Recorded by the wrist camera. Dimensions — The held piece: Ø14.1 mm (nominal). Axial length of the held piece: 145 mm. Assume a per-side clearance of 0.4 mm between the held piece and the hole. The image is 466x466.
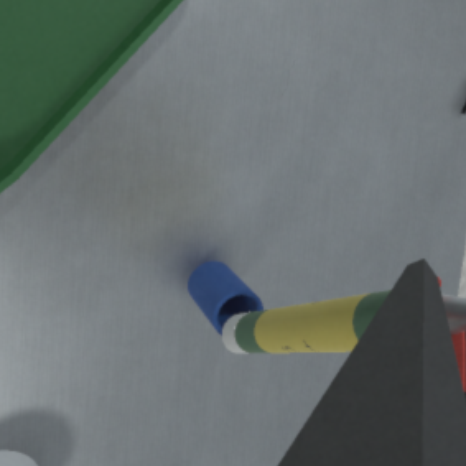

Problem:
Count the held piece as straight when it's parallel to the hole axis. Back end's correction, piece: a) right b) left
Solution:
b

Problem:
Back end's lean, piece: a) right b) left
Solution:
a

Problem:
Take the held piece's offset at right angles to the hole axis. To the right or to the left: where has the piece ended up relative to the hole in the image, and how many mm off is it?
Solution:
To the left, 2.2 mm

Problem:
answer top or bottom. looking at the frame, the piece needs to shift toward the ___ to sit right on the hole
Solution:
top

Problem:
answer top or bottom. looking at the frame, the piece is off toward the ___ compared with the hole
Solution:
bottom

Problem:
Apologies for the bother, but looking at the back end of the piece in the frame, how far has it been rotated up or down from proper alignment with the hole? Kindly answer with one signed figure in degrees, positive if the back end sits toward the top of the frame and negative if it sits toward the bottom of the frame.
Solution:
+24°

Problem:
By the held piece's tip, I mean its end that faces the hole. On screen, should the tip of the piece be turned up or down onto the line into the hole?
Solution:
up
